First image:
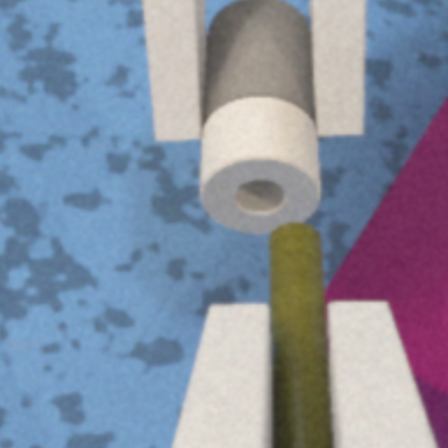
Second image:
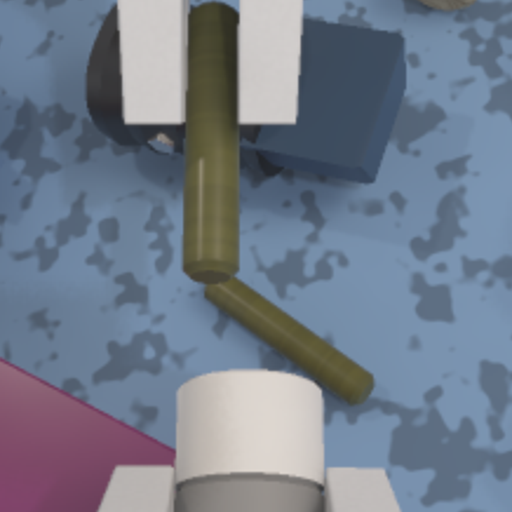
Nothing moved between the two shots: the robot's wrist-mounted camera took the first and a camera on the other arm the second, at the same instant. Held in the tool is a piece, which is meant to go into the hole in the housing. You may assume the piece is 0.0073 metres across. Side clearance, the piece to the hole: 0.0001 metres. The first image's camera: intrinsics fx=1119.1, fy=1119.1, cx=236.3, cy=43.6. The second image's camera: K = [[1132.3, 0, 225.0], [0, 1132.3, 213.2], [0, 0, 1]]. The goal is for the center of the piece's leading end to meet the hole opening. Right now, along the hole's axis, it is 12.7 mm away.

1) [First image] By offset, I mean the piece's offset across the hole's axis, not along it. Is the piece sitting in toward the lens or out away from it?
in
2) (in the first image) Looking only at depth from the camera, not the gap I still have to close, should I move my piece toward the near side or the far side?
Toward the far side.
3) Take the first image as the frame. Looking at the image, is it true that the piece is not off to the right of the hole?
No
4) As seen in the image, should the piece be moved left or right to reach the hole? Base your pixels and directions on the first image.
Left
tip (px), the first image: (294, 234)
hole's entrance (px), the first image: (260, 197)
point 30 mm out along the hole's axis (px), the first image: (261, 373)
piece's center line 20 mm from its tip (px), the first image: (299, 356)
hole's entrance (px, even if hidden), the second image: (249, 391)
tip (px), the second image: (210, 277)
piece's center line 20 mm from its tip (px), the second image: (212, 135)
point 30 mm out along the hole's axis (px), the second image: (250, 181)
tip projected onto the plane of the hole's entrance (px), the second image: (208, 373)
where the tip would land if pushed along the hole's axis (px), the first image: (292, 165)
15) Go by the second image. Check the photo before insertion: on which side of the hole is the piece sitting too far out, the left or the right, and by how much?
The left, 5.2 mm
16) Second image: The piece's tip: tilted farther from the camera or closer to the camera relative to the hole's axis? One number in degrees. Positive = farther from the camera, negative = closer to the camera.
3
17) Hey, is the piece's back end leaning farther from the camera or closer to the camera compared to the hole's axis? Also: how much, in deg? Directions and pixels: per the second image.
3 deg closer
